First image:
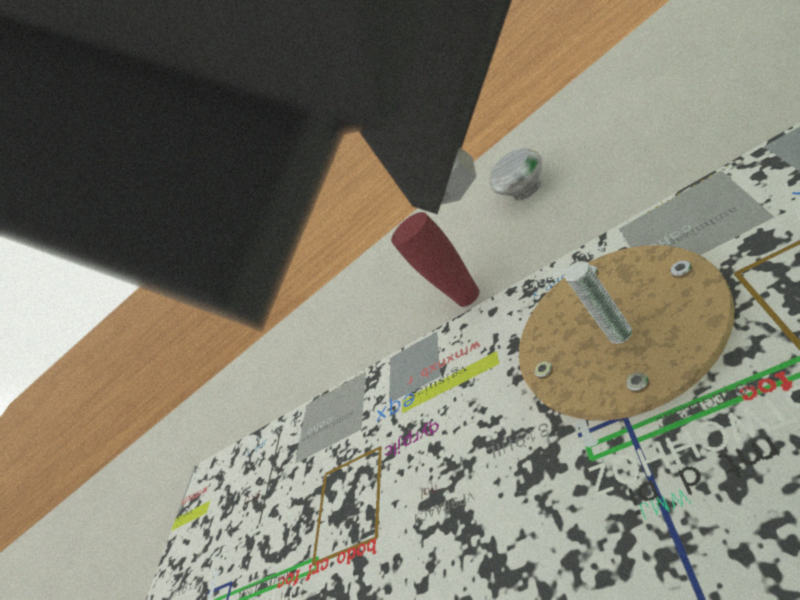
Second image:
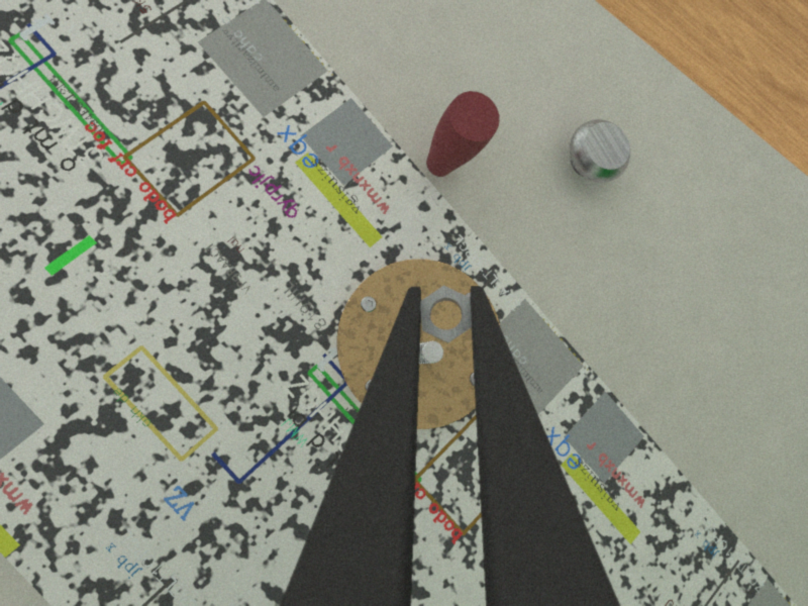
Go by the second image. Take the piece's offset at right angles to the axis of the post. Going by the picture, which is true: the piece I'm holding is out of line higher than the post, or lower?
higher
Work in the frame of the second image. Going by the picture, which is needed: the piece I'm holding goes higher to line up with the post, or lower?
lower
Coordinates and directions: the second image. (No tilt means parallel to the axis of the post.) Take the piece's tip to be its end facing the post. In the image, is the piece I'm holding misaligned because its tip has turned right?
Yes
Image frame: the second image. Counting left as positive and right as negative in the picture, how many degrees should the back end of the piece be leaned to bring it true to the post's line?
-17°
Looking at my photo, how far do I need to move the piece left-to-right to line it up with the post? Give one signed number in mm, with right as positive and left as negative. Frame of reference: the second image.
+8.7 mm
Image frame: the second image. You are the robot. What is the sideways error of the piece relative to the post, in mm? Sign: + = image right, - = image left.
-8.7 mm
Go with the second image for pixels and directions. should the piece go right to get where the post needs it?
yes
